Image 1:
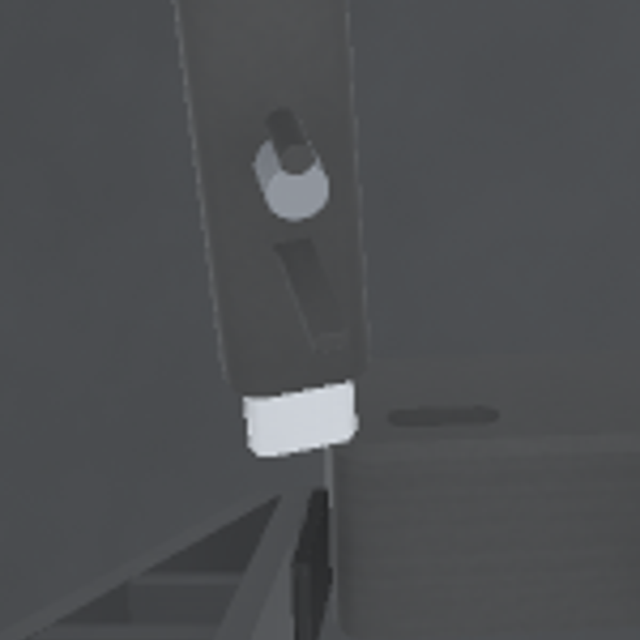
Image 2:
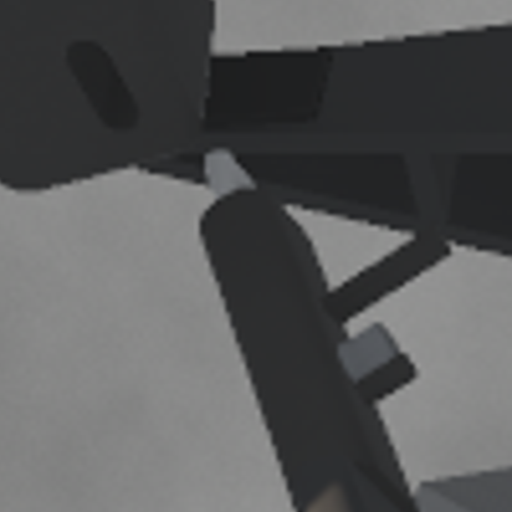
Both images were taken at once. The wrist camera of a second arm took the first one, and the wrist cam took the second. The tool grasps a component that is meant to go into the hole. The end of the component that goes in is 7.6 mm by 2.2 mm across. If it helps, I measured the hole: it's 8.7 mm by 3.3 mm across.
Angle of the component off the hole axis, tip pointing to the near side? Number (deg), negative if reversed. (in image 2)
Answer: -6
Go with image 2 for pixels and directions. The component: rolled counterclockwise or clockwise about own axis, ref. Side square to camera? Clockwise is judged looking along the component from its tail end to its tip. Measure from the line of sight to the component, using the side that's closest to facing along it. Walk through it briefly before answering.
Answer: Across its tip, its midline runs from (224, 190) to (247, 174)
Square to the camera, that would run from (222, 187) to (249, 177)
So it's rolled about 17° counterclockwise
Answer: counterclockwise
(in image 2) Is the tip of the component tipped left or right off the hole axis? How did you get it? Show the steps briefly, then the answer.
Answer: Tip at (235, 182)
30 mm back along its center line: (331, 440)
If it were straight, that would be at (206, 466)
The difference has a component of 118.7 px right
At about 14.42 px/mm, that's 118.7 / 14.42 = 8.2 mm
Its tail end leans asin(8.2 / 30) = 16° that way, so its tip points left
Answer: left
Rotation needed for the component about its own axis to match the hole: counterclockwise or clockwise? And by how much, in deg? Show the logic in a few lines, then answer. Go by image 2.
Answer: Across its tip, its midline runs from (224, 190) to (247, 174)
Matched to the hole, that would run from (222, 188) to (248, 176)
So it's rolled about 10° counterclockwise
Answer: 10° clockwise
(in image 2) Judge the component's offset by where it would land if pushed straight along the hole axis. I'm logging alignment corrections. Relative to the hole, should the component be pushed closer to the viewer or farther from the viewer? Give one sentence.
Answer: It should be pushed closer to the viewer.
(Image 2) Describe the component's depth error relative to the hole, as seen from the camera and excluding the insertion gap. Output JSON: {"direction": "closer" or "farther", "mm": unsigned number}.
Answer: {"direction": "farther", "mm": 5.9}
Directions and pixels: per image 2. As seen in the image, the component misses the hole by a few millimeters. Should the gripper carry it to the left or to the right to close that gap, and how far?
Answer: To the left, 10.9 mm
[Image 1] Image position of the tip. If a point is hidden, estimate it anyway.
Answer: (303, 439)
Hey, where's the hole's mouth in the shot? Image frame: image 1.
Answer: (443, 416)
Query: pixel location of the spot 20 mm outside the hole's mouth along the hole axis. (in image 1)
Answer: (443, 154)
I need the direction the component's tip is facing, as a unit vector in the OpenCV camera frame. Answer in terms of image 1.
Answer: [0.00, 0.71, 0.70]
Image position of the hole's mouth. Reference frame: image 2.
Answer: (103, 86)
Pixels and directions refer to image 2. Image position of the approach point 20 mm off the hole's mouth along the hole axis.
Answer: (72, 266)
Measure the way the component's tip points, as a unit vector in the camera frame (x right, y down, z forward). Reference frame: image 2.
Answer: [-0.31, -0.73, 0.61]
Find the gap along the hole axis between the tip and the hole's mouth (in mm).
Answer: 1.4
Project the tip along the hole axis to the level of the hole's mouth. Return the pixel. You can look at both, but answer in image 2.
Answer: (237, 170)
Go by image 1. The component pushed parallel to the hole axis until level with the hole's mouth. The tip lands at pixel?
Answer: (304, 458)
